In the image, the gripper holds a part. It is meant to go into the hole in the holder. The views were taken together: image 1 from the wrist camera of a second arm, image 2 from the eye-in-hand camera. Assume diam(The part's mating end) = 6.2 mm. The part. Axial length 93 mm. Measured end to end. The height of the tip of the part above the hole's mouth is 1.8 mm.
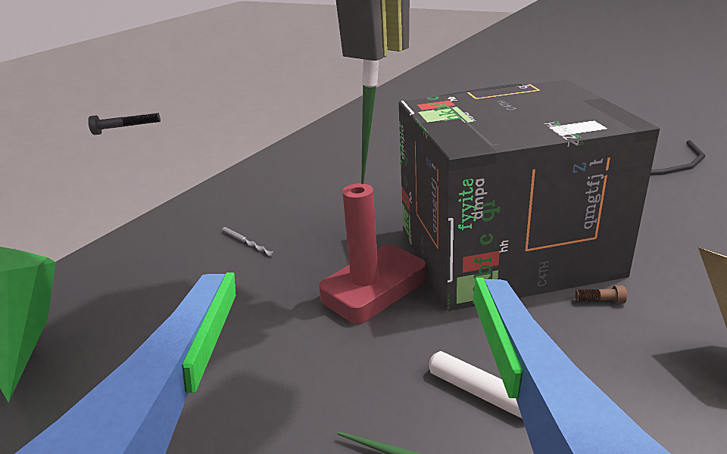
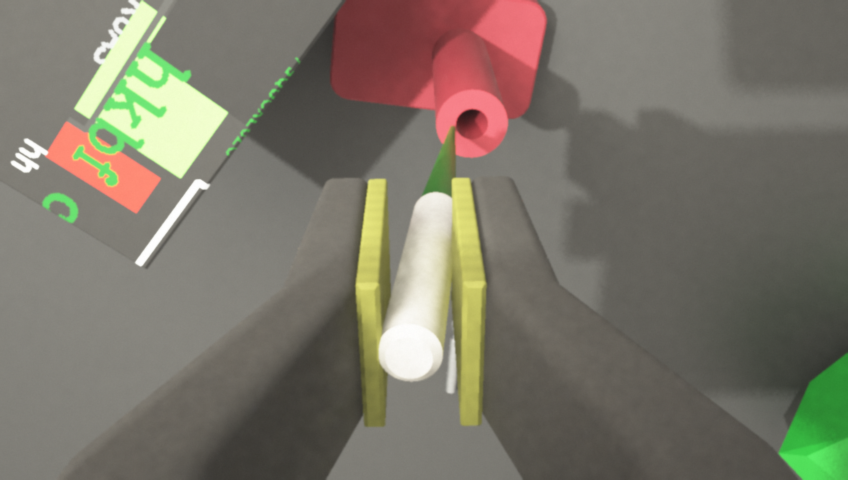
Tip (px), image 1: (362, 183)
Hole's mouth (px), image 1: (357, 190)
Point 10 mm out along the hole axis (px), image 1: (356, 172)
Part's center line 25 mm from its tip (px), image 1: (365, 136)
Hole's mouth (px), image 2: (471, 124)
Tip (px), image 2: (452, 128)
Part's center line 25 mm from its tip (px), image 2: (445, 164)
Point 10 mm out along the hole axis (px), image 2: (475, 141)
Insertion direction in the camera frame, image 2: [-0.01, -0.48, 0.88]
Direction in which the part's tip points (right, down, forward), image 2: [0.08, -0.39, 0.92]
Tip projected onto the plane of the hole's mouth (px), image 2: (452, 125)
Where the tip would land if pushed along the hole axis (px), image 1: (362, 186)

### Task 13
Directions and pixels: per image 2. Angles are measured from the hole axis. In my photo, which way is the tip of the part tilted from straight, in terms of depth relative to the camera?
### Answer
Away from the camera

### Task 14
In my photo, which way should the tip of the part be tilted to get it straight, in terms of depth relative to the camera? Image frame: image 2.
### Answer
Toward the camera

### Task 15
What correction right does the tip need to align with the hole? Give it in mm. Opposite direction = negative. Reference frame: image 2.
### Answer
4.2

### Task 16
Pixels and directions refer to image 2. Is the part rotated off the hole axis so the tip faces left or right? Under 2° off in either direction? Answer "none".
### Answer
Right

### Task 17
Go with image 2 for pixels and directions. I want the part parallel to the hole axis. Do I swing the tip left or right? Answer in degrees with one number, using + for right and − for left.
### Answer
-4.4

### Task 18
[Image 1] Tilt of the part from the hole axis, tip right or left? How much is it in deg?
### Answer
7.5° left

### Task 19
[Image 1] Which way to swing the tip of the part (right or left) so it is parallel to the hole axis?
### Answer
Right
